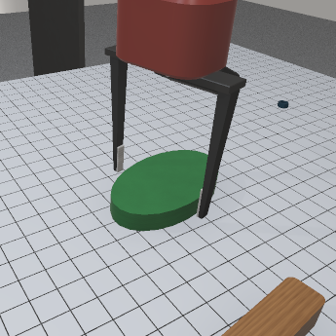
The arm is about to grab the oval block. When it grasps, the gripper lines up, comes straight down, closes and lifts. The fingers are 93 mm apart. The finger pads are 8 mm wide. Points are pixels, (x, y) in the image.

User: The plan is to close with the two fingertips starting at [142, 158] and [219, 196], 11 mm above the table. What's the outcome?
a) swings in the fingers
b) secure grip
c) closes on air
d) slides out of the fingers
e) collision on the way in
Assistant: b
